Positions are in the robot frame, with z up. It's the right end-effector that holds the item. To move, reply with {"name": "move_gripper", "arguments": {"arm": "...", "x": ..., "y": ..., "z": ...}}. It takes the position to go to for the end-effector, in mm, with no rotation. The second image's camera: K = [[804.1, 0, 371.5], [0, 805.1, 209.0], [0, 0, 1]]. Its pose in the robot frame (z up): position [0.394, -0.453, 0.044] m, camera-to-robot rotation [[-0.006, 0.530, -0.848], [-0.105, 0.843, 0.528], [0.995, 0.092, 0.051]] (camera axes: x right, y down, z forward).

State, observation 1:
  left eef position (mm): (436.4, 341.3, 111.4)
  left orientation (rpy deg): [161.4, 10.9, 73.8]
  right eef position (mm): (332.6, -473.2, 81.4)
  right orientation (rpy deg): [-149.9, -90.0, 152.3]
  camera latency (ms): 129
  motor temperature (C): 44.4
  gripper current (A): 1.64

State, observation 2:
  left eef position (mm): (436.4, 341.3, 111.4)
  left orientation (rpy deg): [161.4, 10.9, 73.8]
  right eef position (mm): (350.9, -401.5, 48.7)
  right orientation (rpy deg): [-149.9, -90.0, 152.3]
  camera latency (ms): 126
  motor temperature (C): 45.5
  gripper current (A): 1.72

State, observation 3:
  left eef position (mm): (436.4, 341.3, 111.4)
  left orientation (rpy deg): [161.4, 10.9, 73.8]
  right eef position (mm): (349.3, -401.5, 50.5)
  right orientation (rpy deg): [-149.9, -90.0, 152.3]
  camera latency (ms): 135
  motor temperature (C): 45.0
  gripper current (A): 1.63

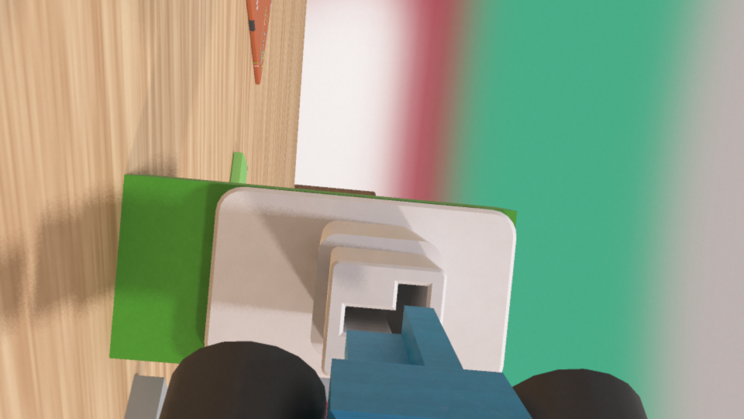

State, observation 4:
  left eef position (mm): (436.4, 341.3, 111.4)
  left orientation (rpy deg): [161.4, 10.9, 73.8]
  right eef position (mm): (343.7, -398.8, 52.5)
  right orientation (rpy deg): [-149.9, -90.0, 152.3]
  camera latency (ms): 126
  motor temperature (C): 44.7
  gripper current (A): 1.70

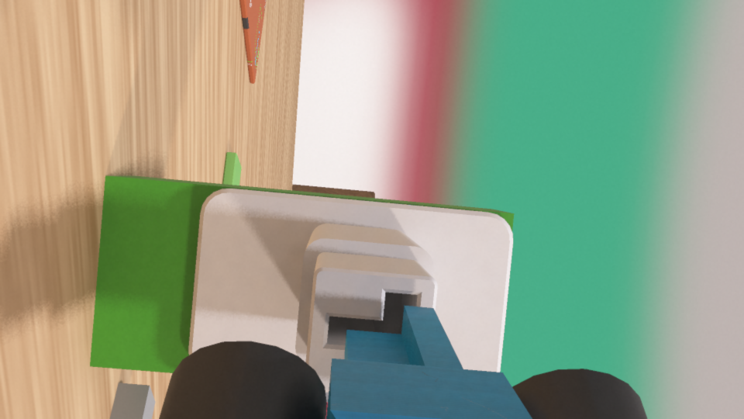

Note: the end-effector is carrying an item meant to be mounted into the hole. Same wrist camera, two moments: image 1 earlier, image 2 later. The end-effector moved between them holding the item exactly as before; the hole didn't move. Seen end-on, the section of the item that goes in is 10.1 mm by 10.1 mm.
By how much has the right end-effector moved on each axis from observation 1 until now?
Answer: (11.1, 74.4, -28.9)
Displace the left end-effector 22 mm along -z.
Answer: {"name": "move_gripper", "arguments": {"arm": "left", "x": 436.4, "y": 341.3, "z": 89.4}}
